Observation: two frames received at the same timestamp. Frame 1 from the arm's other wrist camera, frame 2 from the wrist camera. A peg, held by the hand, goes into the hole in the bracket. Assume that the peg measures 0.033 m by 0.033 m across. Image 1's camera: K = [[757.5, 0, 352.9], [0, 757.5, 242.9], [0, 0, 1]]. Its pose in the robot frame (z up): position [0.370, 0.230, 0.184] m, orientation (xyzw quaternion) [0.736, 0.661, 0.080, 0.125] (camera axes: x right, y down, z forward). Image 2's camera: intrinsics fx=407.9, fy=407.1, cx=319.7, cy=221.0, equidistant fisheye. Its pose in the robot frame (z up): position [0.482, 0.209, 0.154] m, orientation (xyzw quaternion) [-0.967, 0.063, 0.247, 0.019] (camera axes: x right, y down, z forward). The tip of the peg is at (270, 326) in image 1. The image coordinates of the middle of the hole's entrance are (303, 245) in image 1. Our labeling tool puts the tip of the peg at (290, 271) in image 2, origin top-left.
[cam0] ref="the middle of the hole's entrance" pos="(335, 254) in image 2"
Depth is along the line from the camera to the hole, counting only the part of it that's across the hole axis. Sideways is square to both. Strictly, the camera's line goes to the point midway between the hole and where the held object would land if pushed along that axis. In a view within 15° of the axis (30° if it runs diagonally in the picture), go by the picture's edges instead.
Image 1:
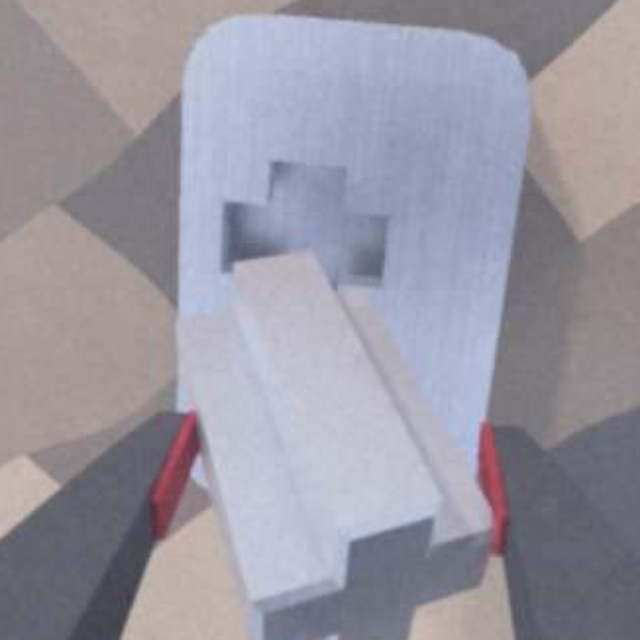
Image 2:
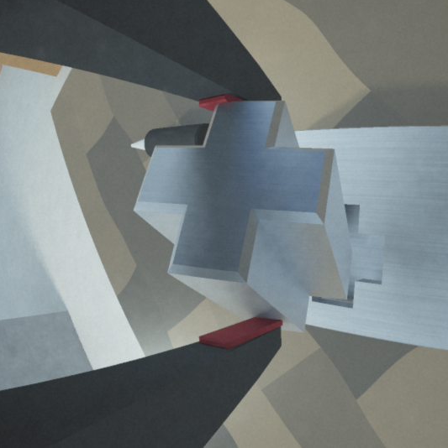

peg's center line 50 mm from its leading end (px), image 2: (231, 183)

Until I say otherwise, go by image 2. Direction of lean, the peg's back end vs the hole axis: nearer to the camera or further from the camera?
nearer

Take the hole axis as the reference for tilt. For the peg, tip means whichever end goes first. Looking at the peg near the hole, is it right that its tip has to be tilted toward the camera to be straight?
Yes

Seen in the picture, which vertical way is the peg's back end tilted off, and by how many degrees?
Up, 19°

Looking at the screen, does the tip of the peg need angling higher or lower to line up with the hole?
Higher
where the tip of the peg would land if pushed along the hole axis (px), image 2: (345, 260)
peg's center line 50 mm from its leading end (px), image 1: (373, 580)

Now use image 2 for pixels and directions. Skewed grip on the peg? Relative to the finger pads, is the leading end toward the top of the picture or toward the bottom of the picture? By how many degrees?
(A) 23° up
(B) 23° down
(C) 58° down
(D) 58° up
B
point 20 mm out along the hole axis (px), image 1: (292, 274)
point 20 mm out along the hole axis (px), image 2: (306, 259)
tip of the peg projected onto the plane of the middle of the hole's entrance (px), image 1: (294, 263)

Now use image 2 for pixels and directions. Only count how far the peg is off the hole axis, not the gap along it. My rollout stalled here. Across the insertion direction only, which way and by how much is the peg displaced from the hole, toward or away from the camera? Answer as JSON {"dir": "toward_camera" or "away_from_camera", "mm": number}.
{"dir": "toward_camera", "mm": 3.8}

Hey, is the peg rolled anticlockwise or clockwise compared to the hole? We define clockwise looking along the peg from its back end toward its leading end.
anticlockwise

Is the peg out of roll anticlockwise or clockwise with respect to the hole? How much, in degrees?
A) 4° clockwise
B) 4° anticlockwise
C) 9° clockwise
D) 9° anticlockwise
B

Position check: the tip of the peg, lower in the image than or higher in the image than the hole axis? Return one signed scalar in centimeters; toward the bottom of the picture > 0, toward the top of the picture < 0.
0.27
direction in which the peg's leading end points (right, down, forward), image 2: [0.13, 0.40, 0.91]

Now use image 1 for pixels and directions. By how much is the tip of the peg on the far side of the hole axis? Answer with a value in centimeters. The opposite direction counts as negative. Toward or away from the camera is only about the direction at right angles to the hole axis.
0.46

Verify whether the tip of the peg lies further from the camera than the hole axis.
yes

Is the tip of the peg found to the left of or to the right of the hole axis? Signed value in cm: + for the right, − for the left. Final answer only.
-0.04
